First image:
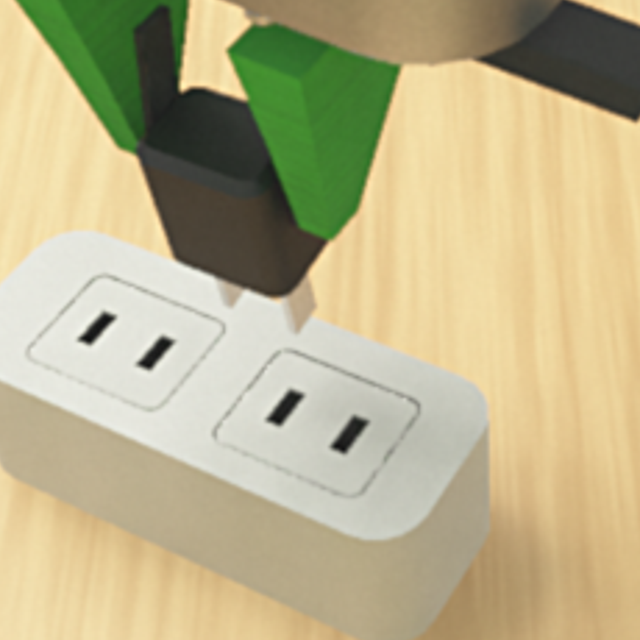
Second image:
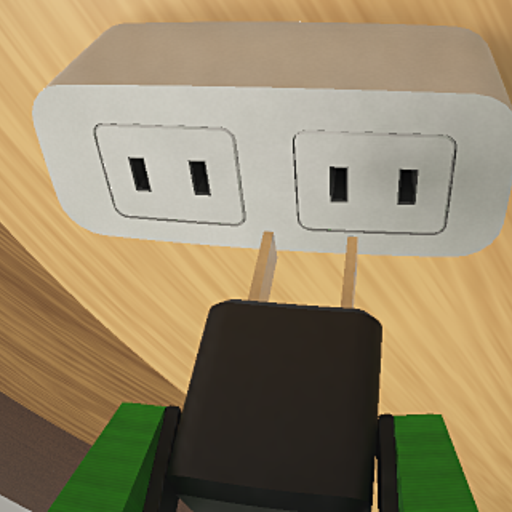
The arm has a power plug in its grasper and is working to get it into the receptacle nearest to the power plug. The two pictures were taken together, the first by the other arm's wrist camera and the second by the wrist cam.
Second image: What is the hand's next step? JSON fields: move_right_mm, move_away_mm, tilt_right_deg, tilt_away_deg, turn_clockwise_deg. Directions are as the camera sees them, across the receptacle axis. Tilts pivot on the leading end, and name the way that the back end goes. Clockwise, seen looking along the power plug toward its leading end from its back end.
{"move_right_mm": 9.3, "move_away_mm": 2.7, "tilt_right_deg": 0, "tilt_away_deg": -7, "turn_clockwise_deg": 0}
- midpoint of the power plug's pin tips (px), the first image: x=270, y=308
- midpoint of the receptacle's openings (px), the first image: x=317, y=420
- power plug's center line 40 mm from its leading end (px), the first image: x=221, y=142
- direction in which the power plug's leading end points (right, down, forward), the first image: [0.10, 0.60, 0.79]
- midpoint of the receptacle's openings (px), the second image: x=373, y=186
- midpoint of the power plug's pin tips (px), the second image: x=311, y=245
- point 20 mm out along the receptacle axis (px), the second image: x=369, y=262
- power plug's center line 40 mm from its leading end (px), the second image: x=271, y=503
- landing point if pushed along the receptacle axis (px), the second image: x=324, y=169
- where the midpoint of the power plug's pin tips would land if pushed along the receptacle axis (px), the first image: x=282, y=388
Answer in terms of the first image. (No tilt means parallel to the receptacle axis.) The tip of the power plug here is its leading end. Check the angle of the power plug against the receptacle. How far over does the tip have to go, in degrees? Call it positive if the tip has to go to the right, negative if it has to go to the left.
-5°
